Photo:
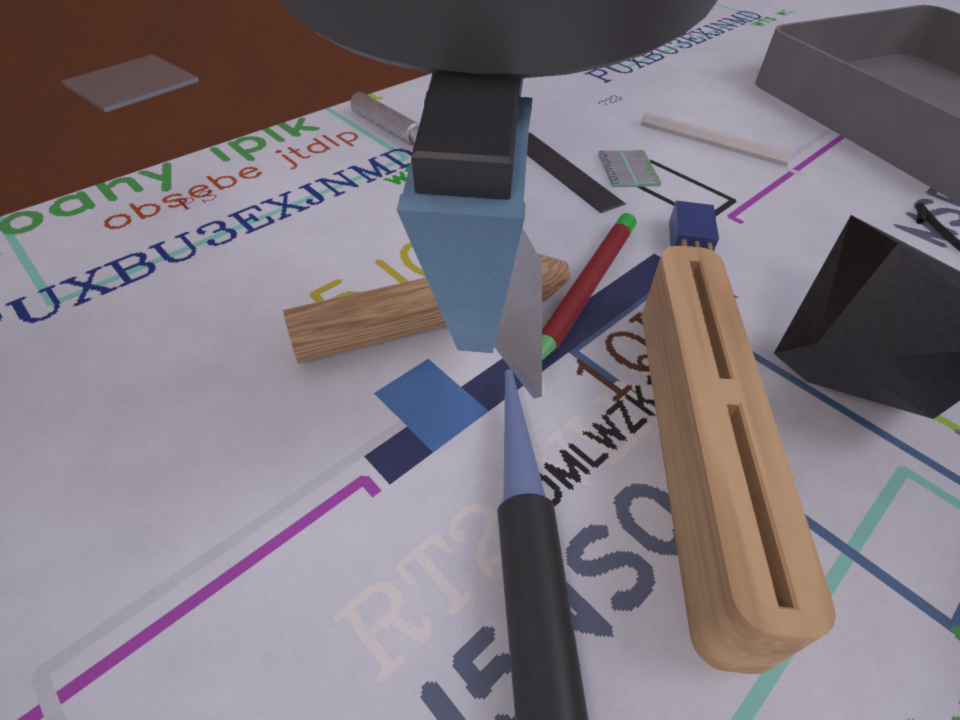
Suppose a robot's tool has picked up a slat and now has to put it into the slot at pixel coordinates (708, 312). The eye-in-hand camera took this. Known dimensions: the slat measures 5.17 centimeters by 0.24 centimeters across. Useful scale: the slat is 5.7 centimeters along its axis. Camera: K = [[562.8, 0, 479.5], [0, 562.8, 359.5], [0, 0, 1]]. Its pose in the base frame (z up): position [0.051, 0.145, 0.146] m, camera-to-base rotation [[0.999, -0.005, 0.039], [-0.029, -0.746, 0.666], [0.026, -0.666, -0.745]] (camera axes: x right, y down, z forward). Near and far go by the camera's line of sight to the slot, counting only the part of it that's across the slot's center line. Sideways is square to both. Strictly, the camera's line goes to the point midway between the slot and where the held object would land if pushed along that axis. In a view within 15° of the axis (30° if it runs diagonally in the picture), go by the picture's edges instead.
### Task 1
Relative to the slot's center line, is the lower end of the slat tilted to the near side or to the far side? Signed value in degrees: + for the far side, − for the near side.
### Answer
13

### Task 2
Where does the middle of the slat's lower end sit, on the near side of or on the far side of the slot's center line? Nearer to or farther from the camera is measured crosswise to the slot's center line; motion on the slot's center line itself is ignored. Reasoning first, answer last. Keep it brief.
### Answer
Lower end at [538, 324], slot at [708, 312]
Gap along the axis ≈ 2.5 mm
Pushed straight in, it lands at [537, 330]
Its miss has a component of 62.5 px to the near side
Scale that way ≈ 2.24 px/mm
Offset = 62.5 / 2.24 = 27.9 mm
So: Near side

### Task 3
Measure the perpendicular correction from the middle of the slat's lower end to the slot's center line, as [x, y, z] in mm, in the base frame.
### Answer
[53.8, 7.7, 0.0]

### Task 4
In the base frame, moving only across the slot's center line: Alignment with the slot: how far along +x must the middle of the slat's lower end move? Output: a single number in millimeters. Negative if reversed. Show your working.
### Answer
Move right ≈ 46.6 mm, along [0.92, -0.39, 0.00]
Move to the far side ≈ 27.9 mm, along [0.39, 0.92, 0.00]
x: 46.6 × 0.92 + 27.9 × 0.39 = 53.8 mm
So: 53.8

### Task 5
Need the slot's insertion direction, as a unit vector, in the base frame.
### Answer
[0.00, 0.00, -1.00]

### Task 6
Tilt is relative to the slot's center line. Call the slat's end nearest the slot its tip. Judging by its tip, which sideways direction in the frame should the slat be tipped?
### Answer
Left

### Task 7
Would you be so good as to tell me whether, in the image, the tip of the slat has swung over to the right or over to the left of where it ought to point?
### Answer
It has swung 26° over to the right.
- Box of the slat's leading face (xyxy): [533, 262, 542, 399]
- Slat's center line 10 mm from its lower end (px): [524, 302]
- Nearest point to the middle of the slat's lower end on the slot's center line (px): [711, 306]
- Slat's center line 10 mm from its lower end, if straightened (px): [542, 299]
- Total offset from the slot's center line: 54.3 mm
